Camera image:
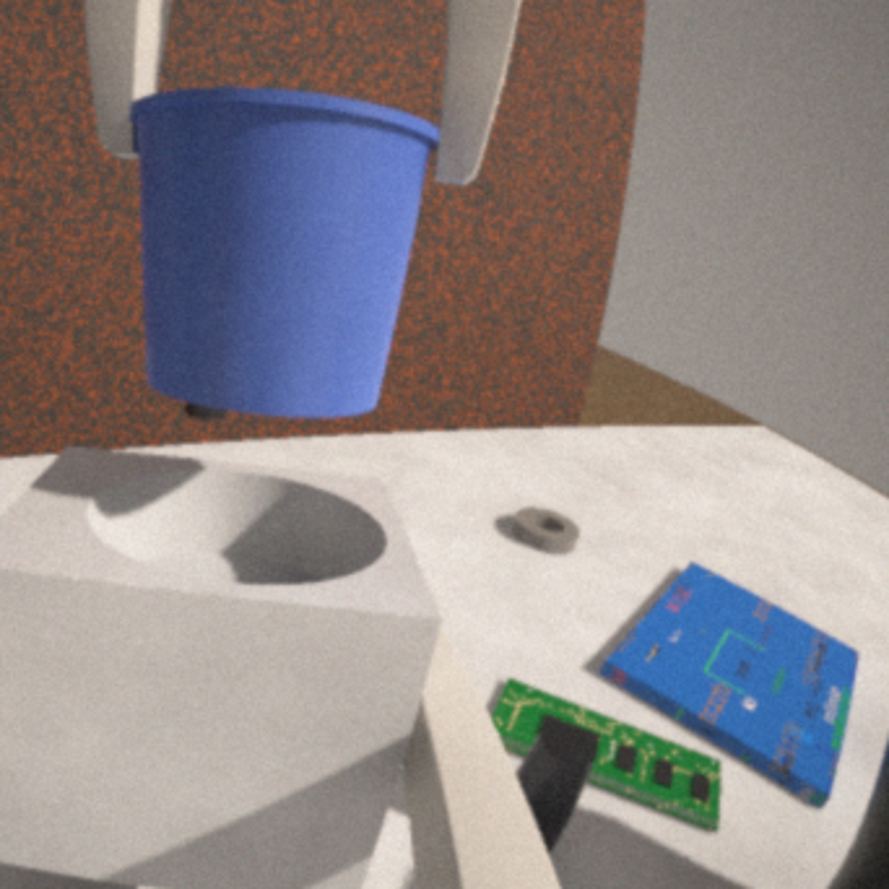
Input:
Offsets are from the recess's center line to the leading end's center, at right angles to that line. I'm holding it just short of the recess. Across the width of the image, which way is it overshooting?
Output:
To the right.
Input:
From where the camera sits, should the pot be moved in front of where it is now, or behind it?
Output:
in front
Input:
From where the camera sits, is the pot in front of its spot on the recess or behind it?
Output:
behind
